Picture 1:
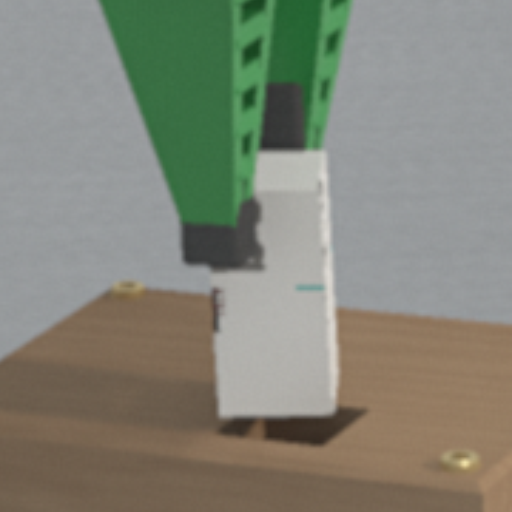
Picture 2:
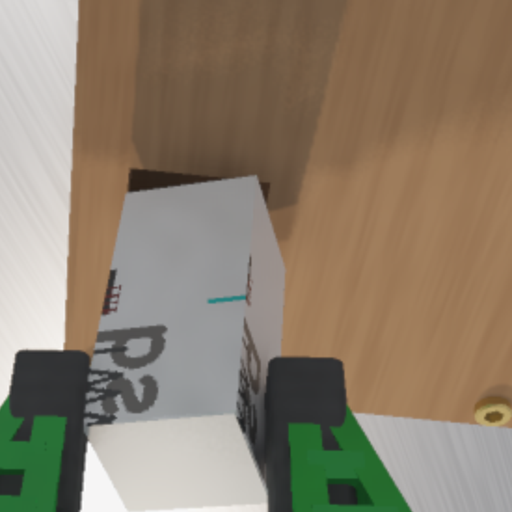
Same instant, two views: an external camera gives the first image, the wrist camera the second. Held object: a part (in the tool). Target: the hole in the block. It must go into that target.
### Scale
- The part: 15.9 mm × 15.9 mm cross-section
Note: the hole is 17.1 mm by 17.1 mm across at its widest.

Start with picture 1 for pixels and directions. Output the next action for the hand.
Tilt the part's tail end 3.3° further from the camera, pivoting on its tip. Twist it 21.2° clockwise, as seen from its tail end. Shift the part 2 mm to the right and 3 mm nearer to the camera. Then push it straight in.

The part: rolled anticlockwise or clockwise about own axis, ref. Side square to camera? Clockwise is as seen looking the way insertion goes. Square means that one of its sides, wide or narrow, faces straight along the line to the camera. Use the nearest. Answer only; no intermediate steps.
Clockwise

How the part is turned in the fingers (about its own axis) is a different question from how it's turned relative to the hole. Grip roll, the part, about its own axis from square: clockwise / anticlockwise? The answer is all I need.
Anticlockwise
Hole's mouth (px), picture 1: (291,421)
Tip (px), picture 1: (279,395)
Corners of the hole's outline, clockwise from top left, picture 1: (211,434), (262,397), (371,409), (322,447)
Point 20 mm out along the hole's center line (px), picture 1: (284,286)
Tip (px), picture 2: (207,231)
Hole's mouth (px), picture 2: (192,226)
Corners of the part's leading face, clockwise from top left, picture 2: (126,192), (256,174), (285,268), (163,282)
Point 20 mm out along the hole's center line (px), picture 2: (185,349)
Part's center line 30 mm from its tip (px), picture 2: (182,434)
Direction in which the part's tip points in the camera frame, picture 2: [0.10, -0.70, 0.71]
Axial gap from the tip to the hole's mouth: 3 mm
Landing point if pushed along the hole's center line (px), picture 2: (208,213)
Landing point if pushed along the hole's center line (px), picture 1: (280,416)
